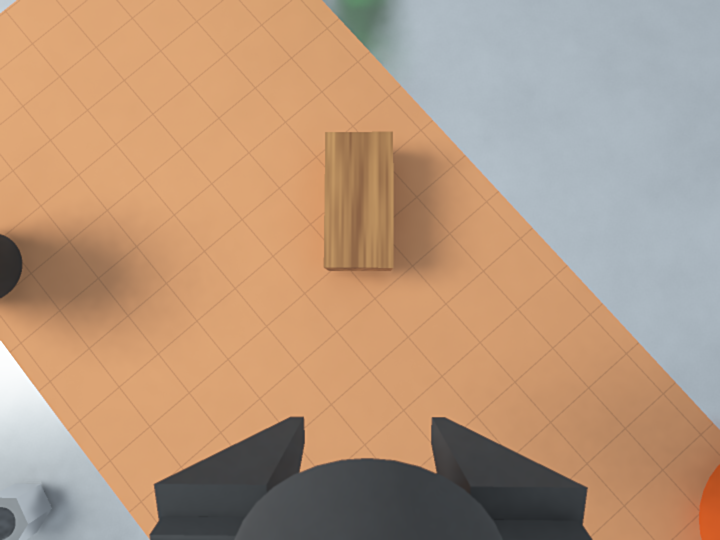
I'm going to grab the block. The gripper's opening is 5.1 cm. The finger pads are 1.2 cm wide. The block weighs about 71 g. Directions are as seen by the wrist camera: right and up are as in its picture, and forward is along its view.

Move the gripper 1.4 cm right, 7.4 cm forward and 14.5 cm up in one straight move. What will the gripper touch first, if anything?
Nothing
